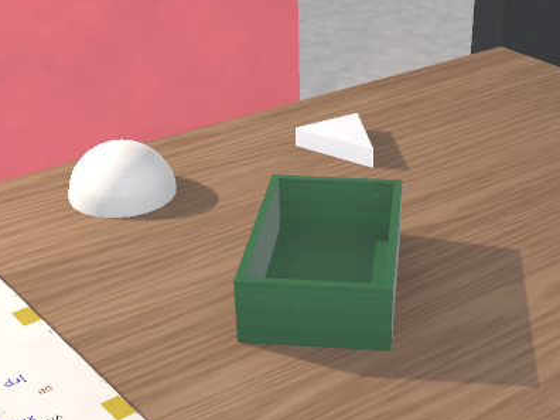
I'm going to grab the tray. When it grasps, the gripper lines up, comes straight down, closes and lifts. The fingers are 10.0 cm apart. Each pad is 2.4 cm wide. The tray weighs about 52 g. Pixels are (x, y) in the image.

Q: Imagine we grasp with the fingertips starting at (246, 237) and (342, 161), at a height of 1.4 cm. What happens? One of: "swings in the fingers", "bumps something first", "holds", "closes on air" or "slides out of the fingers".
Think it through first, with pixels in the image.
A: Way in: a finger hits the tray at (259, 211).
Answer: bumps something first
